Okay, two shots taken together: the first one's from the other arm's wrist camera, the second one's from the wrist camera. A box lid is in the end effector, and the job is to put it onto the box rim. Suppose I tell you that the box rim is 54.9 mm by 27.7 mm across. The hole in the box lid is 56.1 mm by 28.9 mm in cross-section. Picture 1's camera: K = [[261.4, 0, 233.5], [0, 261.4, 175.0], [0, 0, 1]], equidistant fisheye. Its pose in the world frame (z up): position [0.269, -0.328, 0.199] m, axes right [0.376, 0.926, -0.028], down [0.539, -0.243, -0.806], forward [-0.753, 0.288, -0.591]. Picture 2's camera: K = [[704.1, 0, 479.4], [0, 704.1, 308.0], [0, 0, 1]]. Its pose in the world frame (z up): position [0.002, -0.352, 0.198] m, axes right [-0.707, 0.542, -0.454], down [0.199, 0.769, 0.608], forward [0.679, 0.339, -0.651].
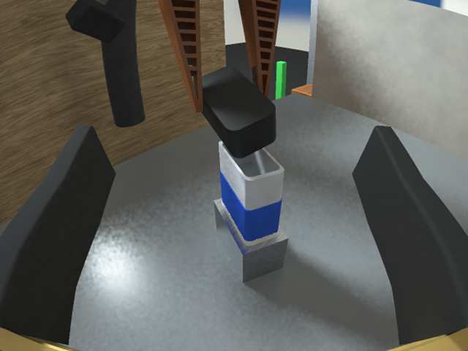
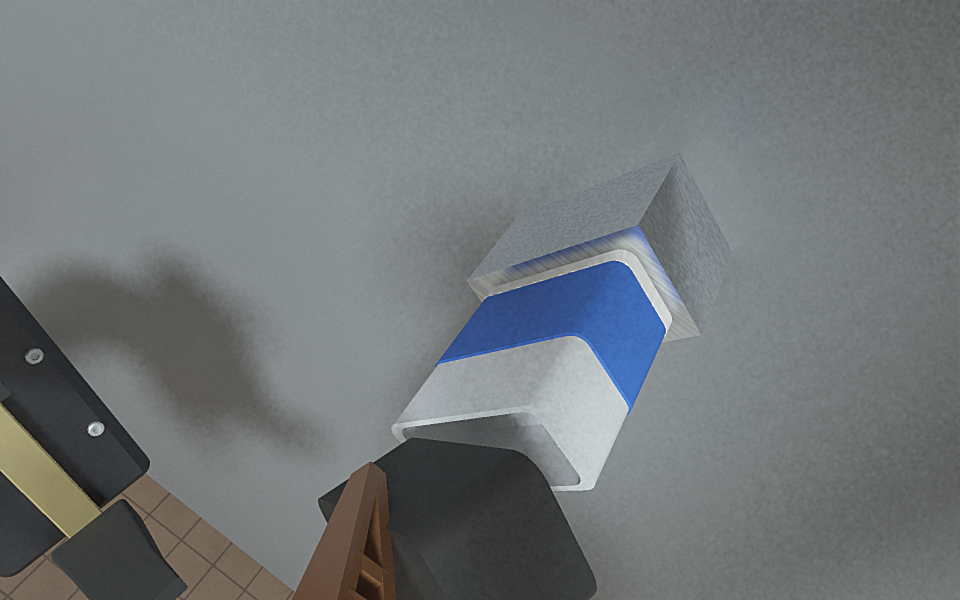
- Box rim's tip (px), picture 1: (248, 154)
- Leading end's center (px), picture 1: (236, 122)
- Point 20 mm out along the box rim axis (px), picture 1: (248, 128)
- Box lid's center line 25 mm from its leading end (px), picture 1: (231, 95)
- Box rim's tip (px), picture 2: (485, 454)
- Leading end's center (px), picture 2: (490, 505)
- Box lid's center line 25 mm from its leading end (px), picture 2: (397, 577)
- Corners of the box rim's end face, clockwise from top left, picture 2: (385, 425), (540, 403), (601, 489), (442, 494)
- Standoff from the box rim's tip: 18.8 mm
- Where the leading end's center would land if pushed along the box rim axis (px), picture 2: (525, 443)
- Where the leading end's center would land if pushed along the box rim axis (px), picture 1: (236, 145)

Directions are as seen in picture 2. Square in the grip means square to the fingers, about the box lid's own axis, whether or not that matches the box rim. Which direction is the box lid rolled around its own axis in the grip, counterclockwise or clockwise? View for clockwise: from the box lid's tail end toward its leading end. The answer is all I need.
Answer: Counterclockwise

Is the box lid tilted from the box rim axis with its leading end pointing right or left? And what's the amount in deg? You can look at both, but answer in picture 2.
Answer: Right, 21°

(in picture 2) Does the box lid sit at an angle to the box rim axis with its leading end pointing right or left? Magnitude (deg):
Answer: Right, 21°

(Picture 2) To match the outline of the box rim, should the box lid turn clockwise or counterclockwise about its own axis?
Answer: Clockwise

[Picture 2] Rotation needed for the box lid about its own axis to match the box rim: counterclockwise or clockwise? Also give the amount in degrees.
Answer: Clockwise, 5°

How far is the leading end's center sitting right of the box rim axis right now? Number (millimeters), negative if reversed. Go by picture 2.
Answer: +7.0

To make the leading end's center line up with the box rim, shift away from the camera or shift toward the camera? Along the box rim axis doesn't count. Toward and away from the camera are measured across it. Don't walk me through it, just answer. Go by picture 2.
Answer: Away

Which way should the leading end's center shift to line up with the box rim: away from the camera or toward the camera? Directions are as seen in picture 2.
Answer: Away

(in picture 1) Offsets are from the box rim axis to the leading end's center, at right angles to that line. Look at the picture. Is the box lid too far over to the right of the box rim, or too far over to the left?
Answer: left

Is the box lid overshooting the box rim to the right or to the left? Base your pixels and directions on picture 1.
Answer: left
